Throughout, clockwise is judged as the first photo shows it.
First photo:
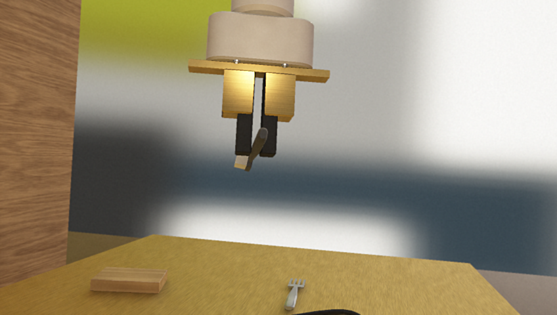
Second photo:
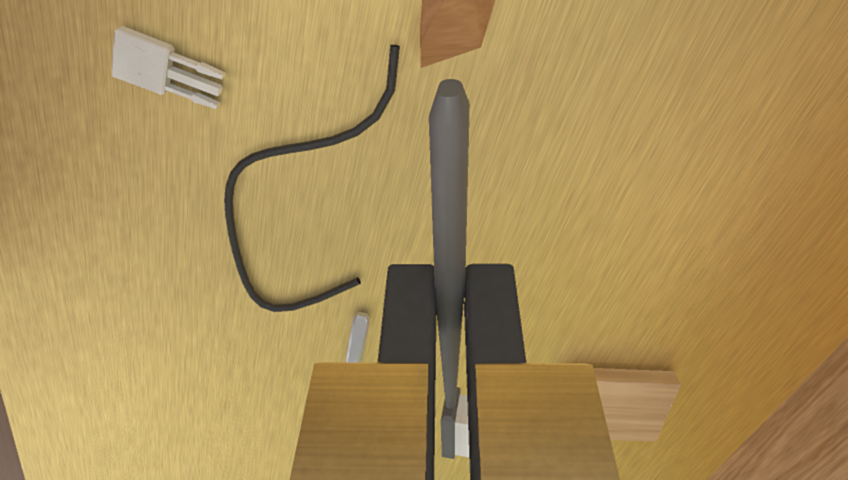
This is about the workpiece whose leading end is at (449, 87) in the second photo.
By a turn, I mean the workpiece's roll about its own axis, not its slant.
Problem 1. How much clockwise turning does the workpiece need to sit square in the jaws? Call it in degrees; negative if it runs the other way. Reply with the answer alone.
-9.9
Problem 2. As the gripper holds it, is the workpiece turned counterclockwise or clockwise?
Clockwise
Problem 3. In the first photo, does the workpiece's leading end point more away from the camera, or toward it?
Toward
